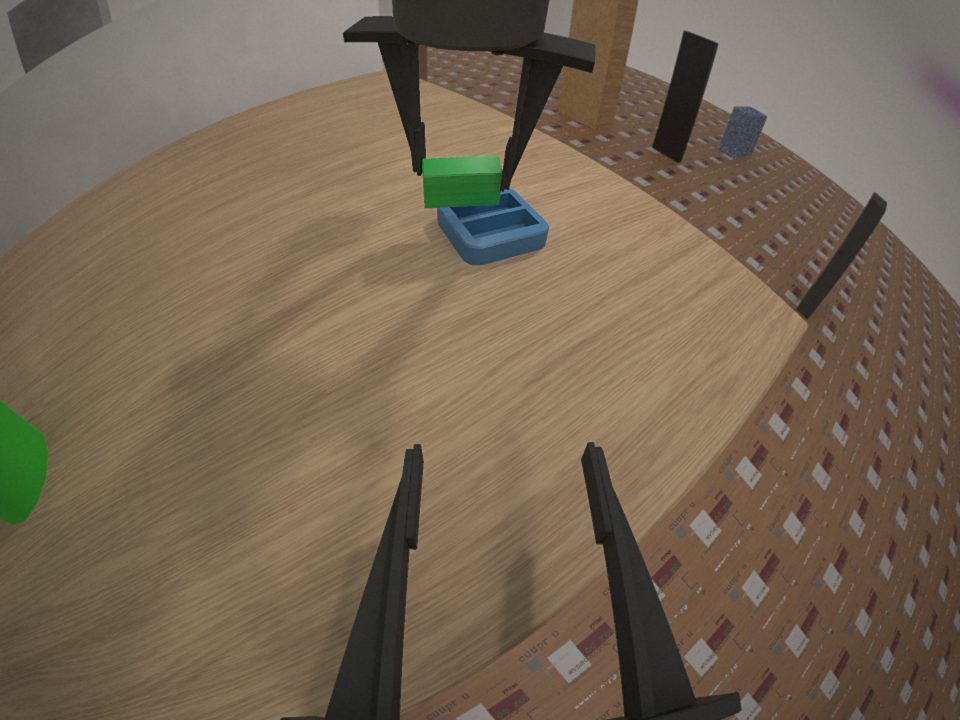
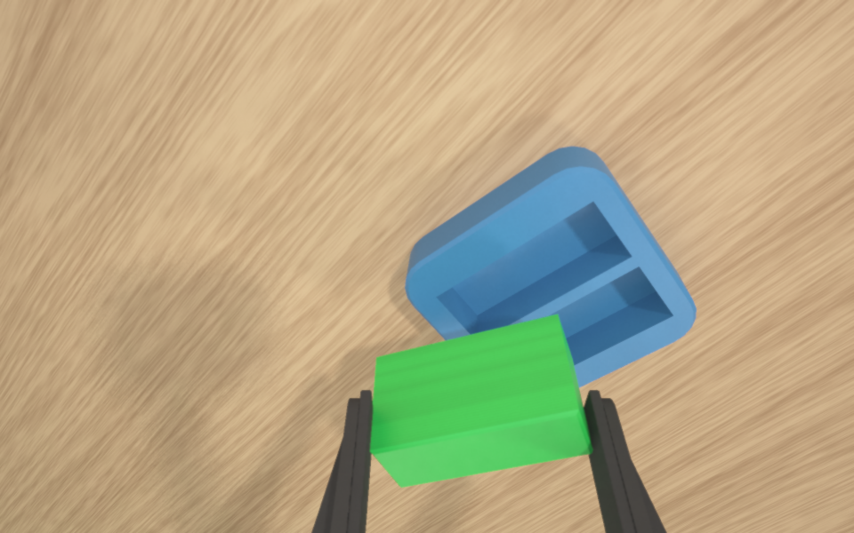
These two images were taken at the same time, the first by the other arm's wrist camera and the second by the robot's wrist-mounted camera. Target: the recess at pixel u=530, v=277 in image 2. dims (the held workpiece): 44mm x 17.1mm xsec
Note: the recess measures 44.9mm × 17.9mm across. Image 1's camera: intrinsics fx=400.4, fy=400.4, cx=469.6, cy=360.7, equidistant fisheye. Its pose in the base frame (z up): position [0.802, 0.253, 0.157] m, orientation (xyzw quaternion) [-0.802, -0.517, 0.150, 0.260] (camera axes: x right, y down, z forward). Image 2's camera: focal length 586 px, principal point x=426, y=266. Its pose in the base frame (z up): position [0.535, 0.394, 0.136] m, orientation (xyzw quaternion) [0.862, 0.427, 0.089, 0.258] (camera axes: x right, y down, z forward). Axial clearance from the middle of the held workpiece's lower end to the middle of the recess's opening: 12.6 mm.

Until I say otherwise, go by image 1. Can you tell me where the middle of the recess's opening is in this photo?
x=485, y=205
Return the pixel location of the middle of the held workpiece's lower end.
x=460, y=197
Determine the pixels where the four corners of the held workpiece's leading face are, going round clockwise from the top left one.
x=424, y=191, x=493, y=188, x=497, y=205, x=425, y=208
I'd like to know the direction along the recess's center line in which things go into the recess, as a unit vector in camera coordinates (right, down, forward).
[-0.03, 0.57, 0.82]
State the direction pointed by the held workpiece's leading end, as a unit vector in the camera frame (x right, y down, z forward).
[-0.04, 0.39, 0.92]
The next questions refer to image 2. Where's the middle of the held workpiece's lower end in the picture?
x=474, y=355
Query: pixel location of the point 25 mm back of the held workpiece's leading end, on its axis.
x=481, y=449
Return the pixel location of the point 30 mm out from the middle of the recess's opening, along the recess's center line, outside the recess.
x=543, y=357
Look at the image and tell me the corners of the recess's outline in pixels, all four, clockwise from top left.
x=436, y=297, x=593, y=201, x=632, y=256, x=477, y=342
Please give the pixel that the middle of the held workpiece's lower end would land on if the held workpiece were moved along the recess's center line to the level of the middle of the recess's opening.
x=474, y=324
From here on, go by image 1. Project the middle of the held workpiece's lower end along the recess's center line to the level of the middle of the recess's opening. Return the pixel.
x=460, y=214
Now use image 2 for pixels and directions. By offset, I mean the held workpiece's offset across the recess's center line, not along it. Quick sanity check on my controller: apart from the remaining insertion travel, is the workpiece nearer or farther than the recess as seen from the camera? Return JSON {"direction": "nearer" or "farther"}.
{"direction": "farther"}
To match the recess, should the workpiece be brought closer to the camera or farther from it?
Closer
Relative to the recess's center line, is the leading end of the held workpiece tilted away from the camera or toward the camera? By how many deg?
toward, 12°
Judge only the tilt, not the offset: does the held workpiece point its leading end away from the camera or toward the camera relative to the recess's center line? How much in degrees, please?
toward, 12°
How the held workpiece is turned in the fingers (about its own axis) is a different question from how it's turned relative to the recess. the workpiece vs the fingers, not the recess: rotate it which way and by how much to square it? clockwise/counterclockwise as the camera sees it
clockwise, 20°
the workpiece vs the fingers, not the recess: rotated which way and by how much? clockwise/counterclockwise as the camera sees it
counterclockwise, 20°
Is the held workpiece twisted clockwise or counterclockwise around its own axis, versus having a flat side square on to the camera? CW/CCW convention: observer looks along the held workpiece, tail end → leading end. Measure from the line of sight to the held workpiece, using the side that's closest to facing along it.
counterclockwise
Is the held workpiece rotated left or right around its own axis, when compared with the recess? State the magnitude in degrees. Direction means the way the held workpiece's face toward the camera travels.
right, 18°
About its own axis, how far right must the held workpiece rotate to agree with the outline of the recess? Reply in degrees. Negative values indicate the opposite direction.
-18
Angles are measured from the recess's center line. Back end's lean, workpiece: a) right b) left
a
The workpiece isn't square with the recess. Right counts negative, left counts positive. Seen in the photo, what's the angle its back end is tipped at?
-2°
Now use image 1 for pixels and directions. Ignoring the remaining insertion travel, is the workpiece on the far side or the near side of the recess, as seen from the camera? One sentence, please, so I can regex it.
It is on the near side.
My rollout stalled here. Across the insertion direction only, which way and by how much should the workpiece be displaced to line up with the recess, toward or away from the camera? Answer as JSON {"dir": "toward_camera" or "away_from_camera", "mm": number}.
{"dir": "away_from_camera", "mm": 11.9}
